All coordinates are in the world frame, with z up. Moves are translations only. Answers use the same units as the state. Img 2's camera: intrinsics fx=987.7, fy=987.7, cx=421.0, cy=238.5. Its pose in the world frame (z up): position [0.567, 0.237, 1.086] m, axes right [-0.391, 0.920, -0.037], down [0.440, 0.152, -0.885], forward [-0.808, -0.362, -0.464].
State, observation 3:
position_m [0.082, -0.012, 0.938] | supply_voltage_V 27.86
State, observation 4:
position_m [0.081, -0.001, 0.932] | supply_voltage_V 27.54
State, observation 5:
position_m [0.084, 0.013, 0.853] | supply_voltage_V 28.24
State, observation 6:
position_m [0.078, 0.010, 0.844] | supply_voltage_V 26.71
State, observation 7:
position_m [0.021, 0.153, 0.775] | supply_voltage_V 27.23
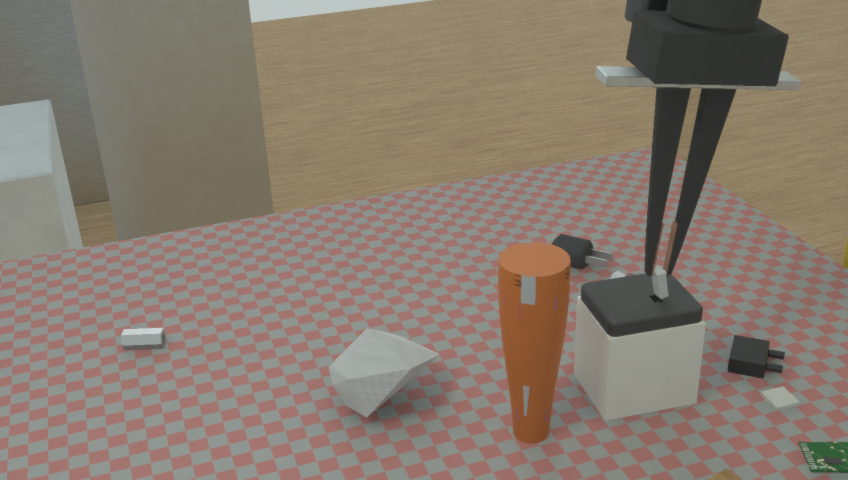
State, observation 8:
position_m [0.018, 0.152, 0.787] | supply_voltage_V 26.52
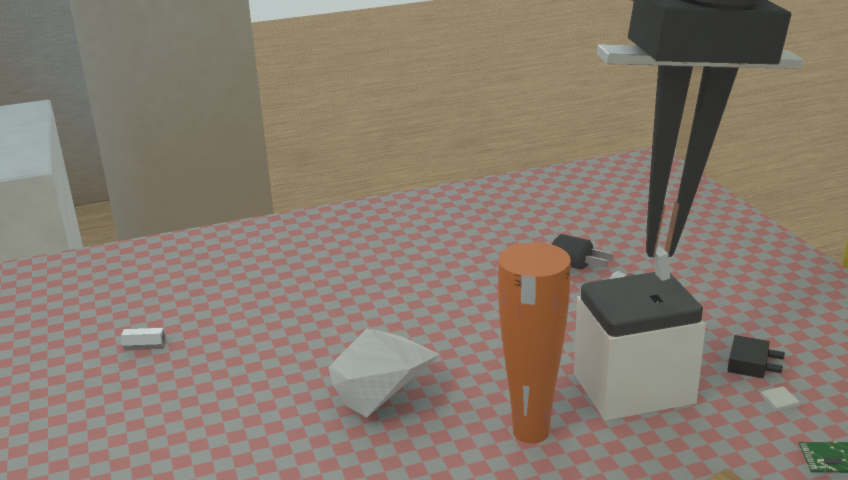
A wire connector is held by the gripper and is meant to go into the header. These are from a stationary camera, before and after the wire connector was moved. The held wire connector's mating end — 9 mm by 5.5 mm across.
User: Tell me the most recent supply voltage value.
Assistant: 26.52 V

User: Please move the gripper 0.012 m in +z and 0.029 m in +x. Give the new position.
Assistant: [0.047, 0.152, 0.799]

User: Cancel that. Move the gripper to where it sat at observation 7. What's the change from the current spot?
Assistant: [0.003, 0.001, -0.012]
